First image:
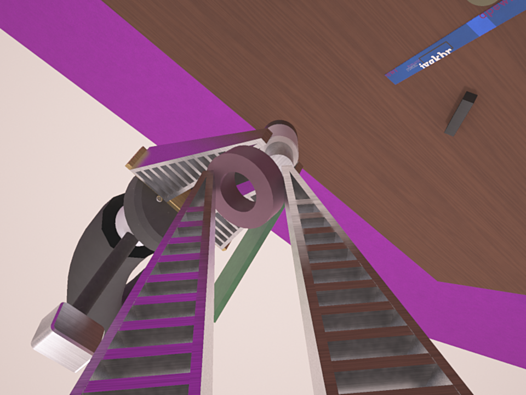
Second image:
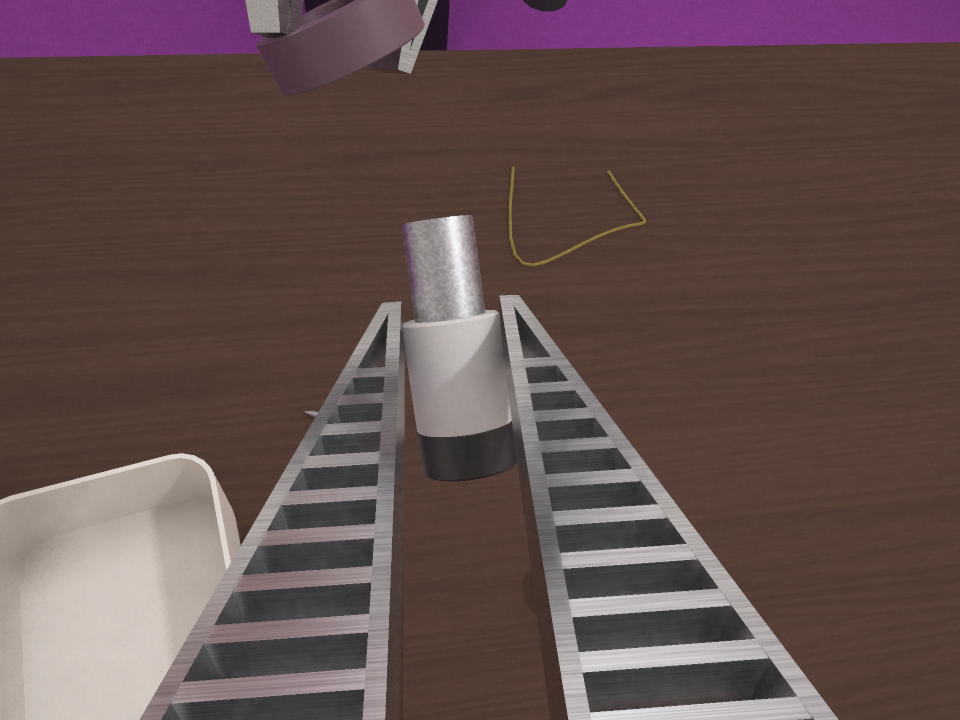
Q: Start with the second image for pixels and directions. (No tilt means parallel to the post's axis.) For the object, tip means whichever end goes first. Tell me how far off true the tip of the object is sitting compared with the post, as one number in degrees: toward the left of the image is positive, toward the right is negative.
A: -17°
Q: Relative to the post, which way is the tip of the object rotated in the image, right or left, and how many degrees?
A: Right, 17 degrees
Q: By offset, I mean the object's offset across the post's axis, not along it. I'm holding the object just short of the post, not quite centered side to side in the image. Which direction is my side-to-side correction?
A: Rightward.
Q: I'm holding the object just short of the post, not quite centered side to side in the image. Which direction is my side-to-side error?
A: Leftward.
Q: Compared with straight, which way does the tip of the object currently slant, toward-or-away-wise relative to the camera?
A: Away from the camera
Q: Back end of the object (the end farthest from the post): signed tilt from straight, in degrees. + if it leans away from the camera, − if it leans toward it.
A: -24°
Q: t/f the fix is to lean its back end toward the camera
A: false
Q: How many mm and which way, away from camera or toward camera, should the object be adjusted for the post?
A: 2.6 mm away from the camera.
